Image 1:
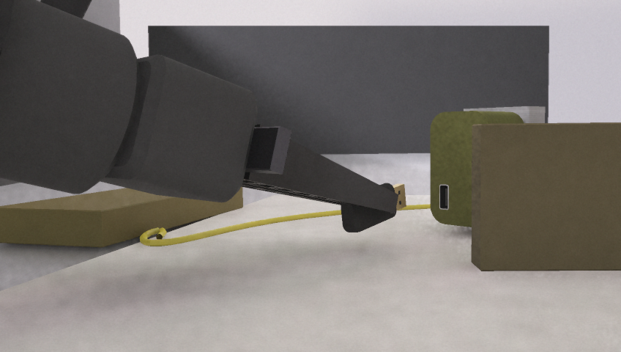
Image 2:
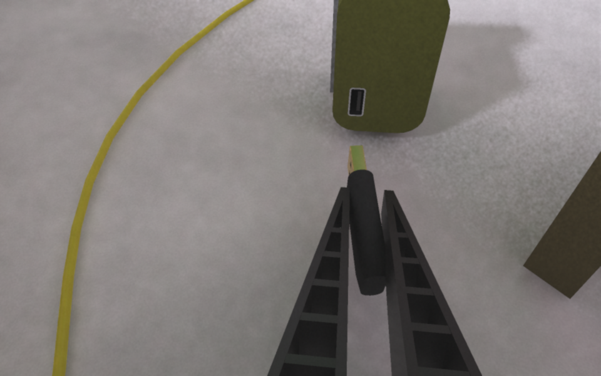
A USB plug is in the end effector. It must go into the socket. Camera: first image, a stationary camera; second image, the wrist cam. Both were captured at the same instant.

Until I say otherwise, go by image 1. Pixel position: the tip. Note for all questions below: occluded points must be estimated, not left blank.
(401, 195)
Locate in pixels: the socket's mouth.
(444, 197)
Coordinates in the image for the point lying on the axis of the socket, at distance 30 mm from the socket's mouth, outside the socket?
(408, 201)
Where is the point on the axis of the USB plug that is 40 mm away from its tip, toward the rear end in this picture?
(356, 213)
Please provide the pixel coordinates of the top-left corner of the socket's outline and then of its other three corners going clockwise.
(440, 185), (447, 185), (447, 208), (440, 208)
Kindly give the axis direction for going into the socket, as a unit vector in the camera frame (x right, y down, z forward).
[0.75, -0.05, 0.66]
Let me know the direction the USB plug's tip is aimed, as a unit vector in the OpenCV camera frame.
[0.63, -0.19, 0.75]
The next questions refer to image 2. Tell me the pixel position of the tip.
(354, 156)
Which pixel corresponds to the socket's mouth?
(356, 102)
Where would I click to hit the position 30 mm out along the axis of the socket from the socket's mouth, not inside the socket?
(354, 153)
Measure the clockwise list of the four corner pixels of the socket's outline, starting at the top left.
(351, 88), (364, 89), (361, 115), (349, 114)
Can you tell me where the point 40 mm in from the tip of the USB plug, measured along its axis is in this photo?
(370, 262)
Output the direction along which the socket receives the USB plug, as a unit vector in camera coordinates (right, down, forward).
[0.11, -0.74, 0.66]
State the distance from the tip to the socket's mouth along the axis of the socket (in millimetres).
35 mm
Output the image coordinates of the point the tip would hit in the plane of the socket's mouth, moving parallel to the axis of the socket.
(356, 95)
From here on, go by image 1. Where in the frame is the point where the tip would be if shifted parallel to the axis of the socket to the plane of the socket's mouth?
(443, 190)
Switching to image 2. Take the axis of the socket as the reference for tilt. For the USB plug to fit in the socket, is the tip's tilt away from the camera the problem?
No
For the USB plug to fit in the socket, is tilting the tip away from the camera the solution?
Yes
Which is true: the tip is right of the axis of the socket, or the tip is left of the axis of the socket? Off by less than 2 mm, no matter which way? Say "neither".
neither
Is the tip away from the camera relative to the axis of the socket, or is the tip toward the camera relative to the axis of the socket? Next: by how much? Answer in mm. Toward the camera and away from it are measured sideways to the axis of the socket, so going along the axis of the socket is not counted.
toward, 3 mm
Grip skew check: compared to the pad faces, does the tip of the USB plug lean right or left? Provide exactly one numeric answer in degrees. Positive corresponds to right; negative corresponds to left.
-8
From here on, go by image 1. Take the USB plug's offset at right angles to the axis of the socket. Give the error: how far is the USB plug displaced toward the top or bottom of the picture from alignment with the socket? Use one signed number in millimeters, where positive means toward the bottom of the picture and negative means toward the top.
-3 mm
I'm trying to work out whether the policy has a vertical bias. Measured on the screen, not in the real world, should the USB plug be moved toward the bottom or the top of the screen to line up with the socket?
Bottom
